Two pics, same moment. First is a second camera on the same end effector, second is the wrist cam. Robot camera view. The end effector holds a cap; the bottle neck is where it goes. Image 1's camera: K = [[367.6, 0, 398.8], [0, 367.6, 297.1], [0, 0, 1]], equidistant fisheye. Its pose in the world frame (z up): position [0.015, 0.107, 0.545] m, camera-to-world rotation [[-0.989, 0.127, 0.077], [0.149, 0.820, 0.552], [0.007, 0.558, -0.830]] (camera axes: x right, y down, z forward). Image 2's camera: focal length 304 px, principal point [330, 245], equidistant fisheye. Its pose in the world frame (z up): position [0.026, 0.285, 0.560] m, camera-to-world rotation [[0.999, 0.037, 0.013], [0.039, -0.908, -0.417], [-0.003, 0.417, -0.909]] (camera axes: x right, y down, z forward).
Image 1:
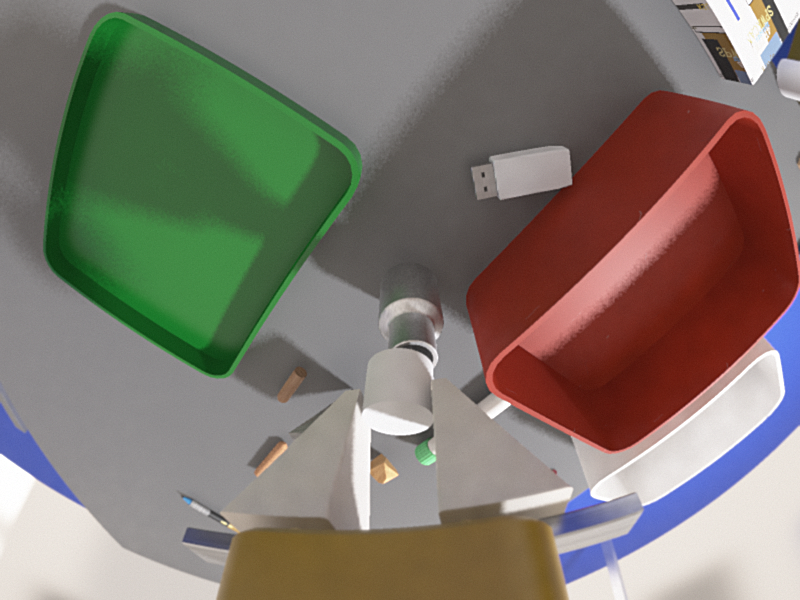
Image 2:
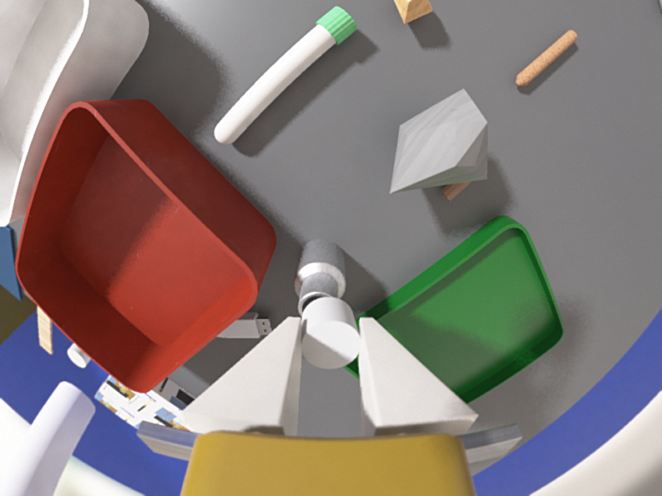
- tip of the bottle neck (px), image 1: [412, 359]
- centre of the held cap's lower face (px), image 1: [400, 368]
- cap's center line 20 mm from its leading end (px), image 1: [397, 417]
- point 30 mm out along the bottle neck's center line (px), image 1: [416, 425]
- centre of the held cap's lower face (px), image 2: [327, 319]
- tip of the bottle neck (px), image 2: [318, 309]
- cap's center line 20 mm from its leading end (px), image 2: [331, 345]
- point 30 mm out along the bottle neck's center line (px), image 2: [315, 355]
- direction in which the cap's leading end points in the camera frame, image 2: [-0.07, -0.29, 0.96]
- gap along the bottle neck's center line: 5.3 mm
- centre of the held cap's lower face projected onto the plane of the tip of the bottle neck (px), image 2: [327, 312]
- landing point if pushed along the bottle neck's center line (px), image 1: [400, 358]
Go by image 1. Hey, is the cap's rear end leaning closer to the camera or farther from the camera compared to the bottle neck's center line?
farther
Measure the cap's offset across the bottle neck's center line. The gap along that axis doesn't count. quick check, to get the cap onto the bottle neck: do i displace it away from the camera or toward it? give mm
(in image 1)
away from the camera, 1.2 mm
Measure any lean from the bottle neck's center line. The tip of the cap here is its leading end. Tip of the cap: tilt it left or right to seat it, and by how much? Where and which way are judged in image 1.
Left by 3°
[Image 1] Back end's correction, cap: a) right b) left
a
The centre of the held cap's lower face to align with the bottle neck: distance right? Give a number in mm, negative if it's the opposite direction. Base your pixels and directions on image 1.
4.6
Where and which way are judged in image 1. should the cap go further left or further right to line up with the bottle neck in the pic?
further right
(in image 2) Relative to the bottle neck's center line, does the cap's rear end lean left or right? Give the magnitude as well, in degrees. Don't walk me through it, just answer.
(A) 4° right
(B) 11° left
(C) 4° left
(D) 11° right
A
